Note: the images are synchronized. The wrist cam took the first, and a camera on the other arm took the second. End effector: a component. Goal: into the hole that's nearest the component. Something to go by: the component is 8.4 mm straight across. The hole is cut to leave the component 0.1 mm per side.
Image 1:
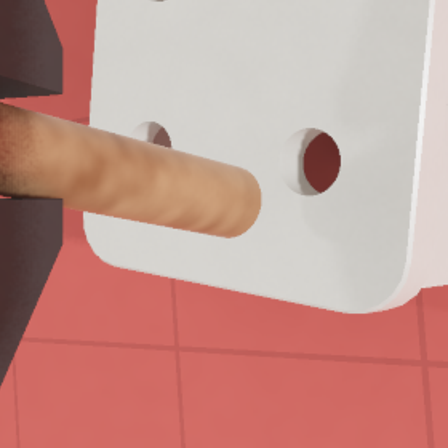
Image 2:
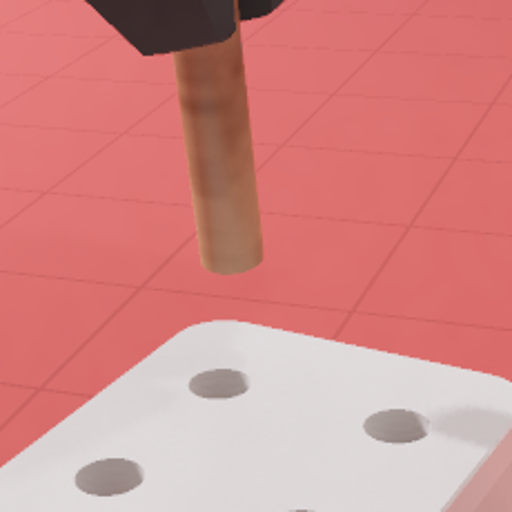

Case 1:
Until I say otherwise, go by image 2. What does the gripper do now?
Swing the component's rear end 3.5° to the right and 7.4° further from the camera, pivoting on its leading end. Shift the component 3 mm to the left and 4 mm nearer to the camera. Then slide it straight in.
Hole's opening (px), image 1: (309, 162)
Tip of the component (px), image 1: (229, 202)
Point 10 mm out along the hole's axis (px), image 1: (263, 160)
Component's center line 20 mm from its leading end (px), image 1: (113, 175)
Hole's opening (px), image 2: (220, 383)
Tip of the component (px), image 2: (232, 257)
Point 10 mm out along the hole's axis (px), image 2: (216, 315)
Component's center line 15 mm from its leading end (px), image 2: (219, 152)
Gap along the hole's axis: 16 mm
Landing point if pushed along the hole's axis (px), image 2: (238, 368)
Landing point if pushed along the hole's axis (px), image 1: (306, 201)
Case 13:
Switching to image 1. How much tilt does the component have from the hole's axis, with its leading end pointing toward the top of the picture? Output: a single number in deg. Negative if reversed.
-8.2
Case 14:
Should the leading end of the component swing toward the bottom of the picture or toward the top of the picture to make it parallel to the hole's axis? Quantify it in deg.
8.2° up
